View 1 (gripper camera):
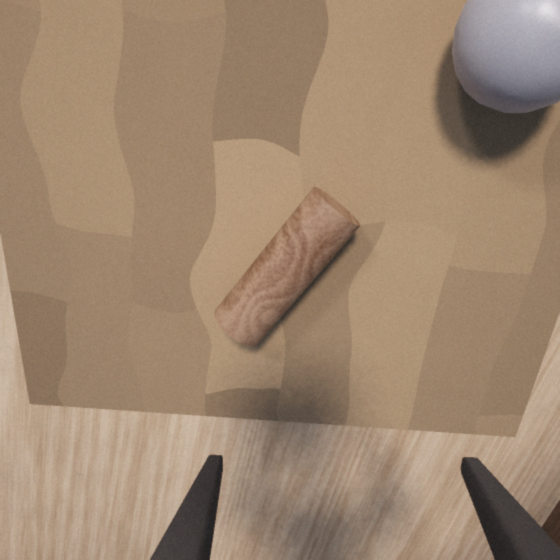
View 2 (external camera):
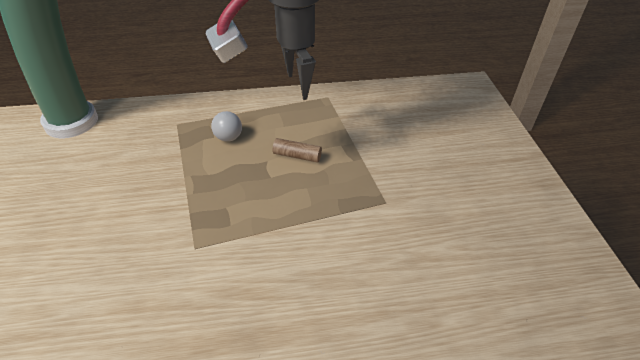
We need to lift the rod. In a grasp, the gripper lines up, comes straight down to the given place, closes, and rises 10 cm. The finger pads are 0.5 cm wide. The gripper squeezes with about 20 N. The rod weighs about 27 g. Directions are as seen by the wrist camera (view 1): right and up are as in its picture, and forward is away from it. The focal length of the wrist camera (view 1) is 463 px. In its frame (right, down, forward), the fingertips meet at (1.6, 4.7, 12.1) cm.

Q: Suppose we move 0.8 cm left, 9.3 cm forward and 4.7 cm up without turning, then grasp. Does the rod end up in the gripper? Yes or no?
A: No

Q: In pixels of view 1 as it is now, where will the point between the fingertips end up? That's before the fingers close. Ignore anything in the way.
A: (296, 281)

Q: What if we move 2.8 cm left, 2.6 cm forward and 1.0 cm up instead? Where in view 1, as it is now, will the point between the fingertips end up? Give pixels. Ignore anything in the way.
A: (243, 397)

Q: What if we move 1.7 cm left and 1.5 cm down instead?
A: (275, 517)

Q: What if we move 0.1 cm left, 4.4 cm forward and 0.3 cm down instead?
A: (323, 421)

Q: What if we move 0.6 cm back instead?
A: (345, 471)
